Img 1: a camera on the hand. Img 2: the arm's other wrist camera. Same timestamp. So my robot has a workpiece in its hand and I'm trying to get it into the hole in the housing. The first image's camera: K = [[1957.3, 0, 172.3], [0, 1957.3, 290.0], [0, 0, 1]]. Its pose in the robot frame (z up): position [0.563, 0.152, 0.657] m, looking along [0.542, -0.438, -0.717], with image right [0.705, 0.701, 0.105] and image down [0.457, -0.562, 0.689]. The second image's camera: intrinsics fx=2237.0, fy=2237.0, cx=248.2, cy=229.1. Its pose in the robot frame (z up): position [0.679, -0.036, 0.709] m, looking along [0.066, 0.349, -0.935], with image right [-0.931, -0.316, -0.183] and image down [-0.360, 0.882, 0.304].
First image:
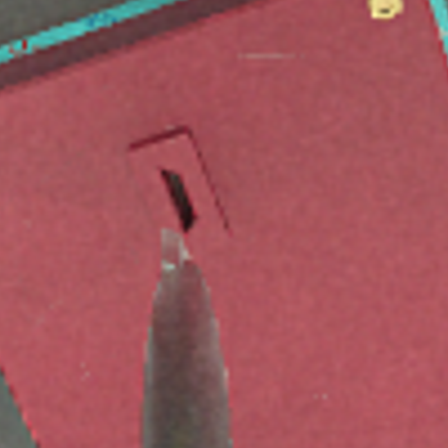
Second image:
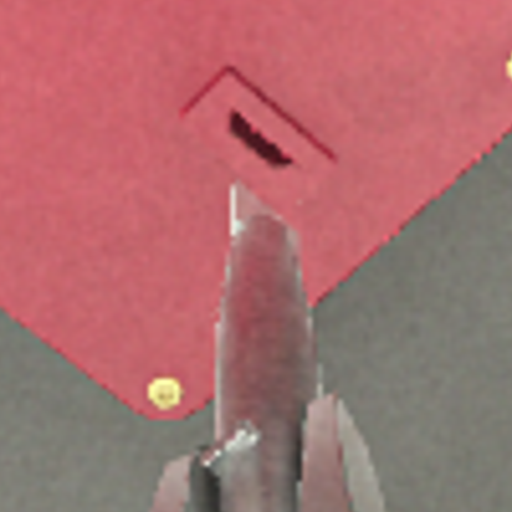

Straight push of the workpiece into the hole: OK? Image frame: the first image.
Yes. It's lined up and straight, so push it straight in.
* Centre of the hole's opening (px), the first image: [180, 200]
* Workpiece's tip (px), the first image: [181, 256]
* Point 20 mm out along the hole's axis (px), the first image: [182, 272]
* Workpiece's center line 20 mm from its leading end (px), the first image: [183, 337]
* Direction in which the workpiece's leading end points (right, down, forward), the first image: [-0.01, -0.48, 0.87]
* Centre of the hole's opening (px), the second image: [258, 144]
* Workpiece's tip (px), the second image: [261, 210]
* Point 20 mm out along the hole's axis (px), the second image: [261, 227]
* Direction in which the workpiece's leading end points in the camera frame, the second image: [-0.02, -0.48, 0.87]
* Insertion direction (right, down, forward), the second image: [-0.01, -0.48, 0.87]
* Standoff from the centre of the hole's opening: 16.0 mm
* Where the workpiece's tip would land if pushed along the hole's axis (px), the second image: [258, 144]
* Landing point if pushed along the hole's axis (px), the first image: [179, 199]

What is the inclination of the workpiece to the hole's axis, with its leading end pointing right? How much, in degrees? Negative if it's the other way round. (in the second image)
0
